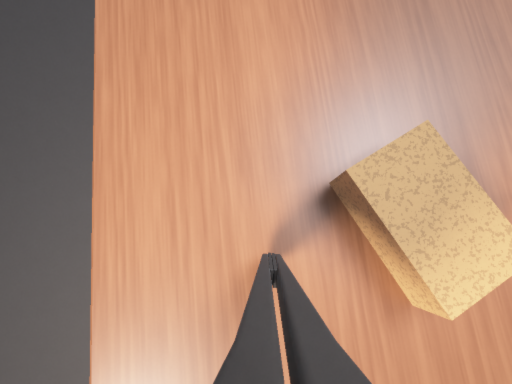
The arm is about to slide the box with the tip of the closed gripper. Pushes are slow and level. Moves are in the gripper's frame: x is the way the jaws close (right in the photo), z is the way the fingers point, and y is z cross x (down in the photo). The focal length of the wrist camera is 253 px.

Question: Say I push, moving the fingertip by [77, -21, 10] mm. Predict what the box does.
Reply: It slides along with almost no turn.

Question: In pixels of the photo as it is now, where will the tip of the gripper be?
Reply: [414, 219]

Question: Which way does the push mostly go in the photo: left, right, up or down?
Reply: right

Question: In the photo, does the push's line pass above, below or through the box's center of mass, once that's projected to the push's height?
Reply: Through it
